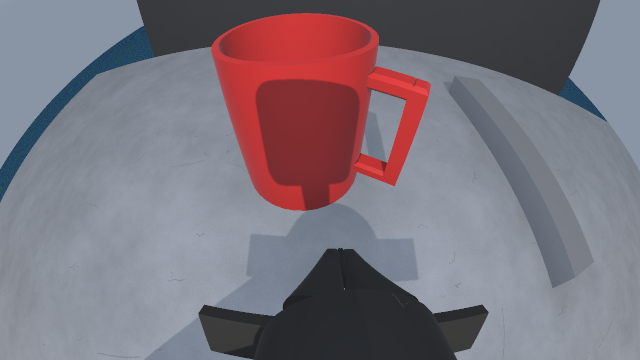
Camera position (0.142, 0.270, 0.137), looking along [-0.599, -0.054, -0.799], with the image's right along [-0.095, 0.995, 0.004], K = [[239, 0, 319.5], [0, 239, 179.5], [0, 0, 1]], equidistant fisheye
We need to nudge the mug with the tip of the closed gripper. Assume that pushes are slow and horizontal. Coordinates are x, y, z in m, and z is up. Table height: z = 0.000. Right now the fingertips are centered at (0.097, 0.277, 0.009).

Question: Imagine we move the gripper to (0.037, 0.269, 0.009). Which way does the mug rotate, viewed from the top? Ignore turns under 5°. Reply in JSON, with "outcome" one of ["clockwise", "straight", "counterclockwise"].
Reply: {"outcome": "counterclockwise"}

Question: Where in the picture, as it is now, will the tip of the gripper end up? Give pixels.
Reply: (333, 169)

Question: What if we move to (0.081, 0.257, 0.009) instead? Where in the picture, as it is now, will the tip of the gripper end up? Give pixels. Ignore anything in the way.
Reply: (307, 225)

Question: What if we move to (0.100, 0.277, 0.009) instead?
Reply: (339, 258)
